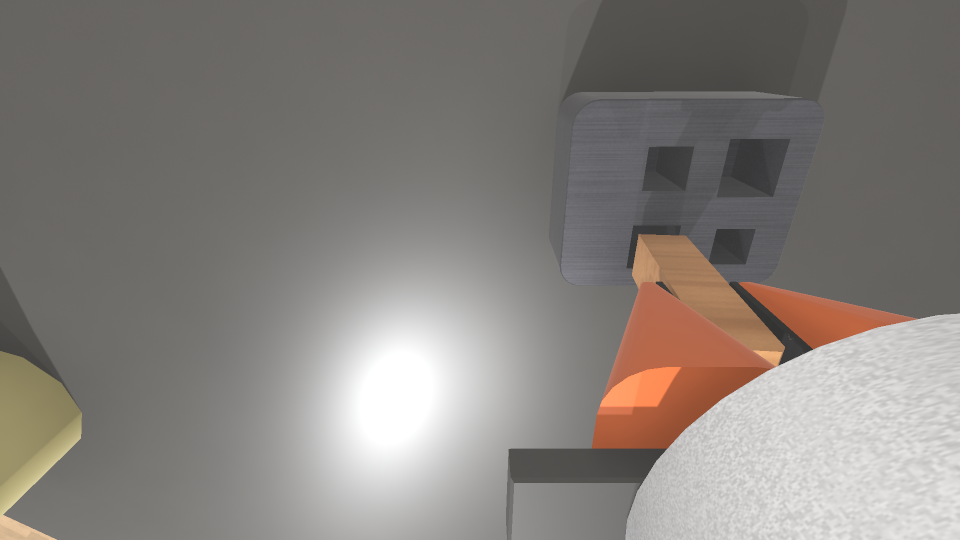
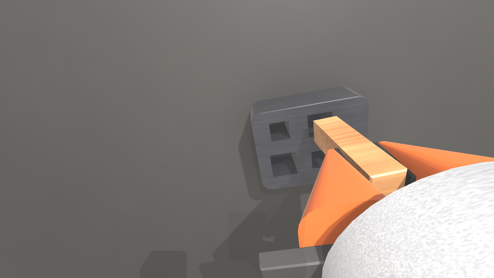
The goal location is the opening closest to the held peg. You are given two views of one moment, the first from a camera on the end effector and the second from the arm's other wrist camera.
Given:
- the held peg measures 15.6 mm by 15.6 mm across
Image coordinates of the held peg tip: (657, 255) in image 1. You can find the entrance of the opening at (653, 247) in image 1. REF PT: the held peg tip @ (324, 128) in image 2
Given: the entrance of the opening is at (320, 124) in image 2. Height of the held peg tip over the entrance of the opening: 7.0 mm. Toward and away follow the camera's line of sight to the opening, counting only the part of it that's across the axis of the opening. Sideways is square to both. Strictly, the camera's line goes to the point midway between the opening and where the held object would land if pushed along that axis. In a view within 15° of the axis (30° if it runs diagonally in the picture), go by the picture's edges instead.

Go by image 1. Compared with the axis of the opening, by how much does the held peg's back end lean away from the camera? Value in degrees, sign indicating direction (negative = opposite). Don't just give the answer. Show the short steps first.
Tip at (657, 255)
30 mm back along its center line: (685, 297)
If it were straight, that would be at (695, 297)
The difference has a component of 5.9 px toward the camera
At about 2.88 px/mm, that's 5.9 / 2.88 = 2.0 mm
Its back end leans asin(2.0 / 30) = 4° that way, so its tip points away from the camera
Answer: -4

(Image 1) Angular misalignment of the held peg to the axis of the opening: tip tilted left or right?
right

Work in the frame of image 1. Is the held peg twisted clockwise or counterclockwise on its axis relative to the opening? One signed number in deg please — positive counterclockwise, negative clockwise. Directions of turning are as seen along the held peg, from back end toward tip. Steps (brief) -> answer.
Across its tip, its midline runs from (636, 254) to (678, 255)
Matched to the opening, that would run from (636, 254) to (678, 255)
So it's rolled about 0°
Answer: 0

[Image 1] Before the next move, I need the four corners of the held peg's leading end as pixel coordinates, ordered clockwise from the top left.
(640, 235), (682, 236), (674, 274), (633, 272)

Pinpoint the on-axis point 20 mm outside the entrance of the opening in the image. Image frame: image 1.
(675, 271)

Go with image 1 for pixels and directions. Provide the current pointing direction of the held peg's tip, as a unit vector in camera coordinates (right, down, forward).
[0.09, -0.43, 0.90]

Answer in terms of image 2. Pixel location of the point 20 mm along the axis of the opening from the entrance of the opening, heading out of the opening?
(329, 137)

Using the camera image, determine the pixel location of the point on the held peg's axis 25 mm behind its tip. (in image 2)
(342, 145)

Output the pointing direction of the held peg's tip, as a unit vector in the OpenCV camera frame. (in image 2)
[-0.09, -0.42, 0.90]

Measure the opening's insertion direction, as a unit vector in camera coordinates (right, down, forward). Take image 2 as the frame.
[0.00, -0.44, 0.90]

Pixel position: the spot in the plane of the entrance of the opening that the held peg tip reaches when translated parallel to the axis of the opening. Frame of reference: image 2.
(321, 124)

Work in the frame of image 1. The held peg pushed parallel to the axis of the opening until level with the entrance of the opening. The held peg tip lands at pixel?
(650, 247)

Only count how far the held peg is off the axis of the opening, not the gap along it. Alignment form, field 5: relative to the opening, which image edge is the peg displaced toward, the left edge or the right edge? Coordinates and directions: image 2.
Right edge

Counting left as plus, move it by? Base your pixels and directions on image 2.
0.9 mm

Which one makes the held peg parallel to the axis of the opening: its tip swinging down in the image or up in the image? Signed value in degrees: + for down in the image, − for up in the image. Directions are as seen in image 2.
-1

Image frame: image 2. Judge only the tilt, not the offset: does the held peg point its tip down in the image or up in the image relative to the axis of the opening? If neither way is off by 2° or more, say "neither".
neither
